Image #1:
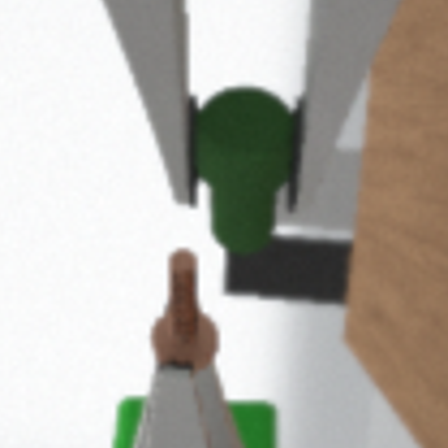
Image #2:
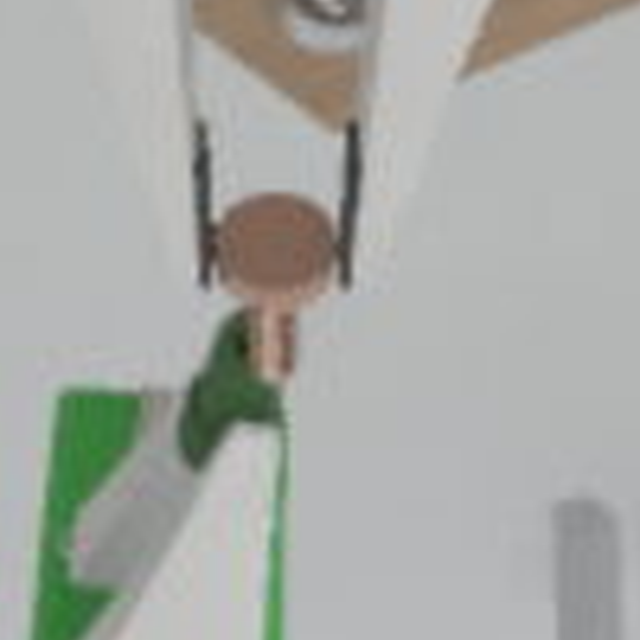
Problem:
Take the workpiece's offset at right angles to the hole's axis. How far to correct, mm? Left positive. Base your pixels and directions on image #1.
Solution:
-8.9 mm

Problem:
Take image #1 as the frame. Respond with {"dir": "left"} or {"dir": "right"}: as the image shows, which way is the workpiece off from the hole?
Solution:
{"dir": "left"}

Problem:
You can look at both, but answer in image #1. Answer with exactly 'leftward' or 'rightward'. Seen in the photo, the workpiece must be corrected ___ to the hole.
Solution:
rightward

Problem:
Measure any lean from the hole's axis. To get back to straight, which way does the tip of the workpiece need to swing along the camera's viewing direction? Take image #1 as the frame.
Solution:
Toward the camera

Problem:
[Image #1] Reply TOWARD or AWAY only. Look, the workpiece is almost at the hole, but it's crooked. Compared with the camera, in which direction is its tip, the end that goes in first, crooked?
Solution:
AWAY
